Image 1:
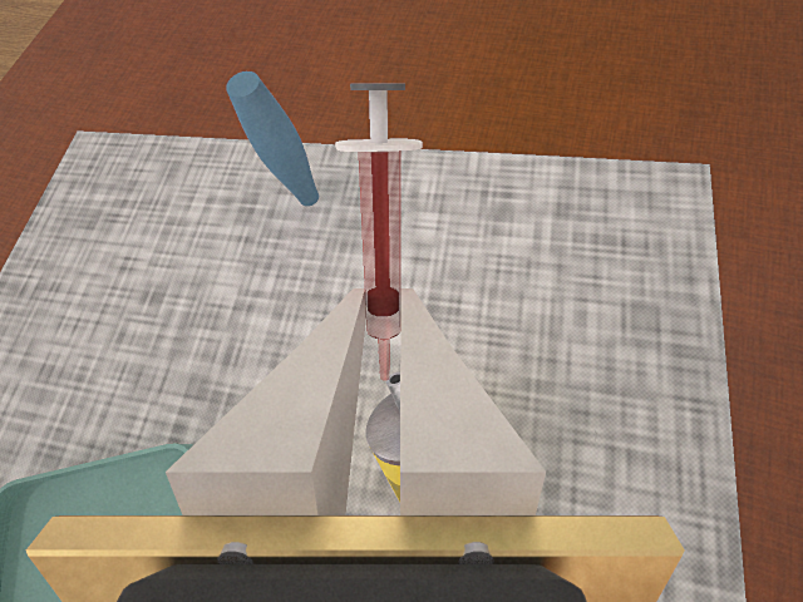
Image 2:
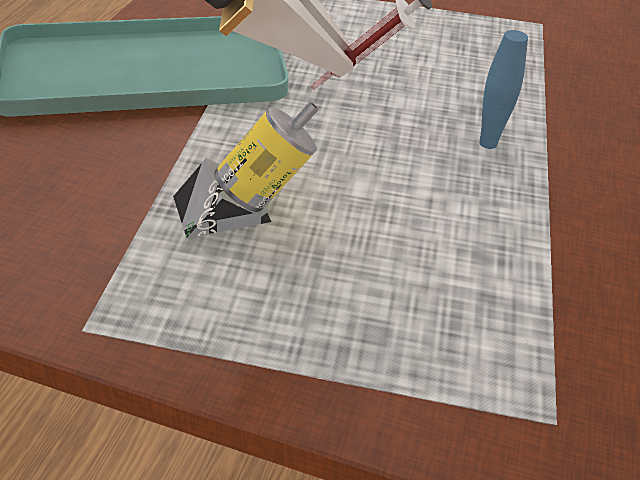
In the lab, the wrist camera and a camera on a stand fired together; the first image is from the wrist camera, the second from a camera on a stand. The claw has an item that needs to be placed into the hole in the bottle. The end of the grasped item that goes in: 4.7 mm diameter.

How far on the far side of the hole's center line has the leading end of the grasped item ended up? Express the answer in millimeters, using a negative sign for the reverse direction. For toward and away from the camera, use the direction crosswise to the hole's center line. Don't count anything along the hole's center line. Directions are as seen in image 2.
-3
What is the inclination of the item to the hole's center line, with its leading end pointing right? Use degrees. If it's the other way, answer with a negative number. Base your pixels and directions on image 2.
-9
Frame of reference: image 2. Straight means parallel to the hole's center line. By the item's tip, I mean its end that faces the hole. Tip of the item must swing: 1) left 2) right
2
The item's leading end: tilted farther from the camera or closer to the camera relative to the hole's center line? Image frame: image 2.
Farther
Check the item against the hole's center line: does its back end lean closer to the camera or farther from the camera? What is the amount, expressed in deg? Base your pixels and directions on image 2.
Closer, 17°
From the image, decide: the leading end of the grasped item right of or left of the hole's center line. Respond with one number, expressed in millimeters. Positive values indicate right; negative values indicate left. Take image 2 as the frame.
-9
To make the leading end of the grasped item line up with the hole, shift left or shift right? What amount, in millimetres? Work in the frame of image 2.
Right, 9 mm
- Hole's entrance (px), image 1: (395, 378)
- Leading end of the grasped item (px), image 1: (384, 377)
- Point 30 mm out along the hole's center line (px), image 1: (370, 321)
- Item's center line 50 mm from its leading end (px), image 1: (382, 258)
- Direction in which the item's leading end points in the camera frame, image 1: [0.00, 0.88, 0.48]
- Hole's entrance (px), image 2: (314, 105)
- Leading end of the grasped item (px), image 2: (312, 87)
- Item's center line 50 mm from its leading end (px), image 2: (364, 45)
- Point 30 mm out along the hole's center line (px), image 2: (342, 74)
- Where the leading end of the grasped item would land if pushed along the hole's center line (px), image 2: (303, 97)
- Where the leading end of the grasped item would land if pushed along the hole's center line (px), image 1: (393, 395)
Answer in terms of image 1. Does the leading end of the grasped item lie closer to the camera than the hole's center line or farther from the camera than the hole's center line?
Closer
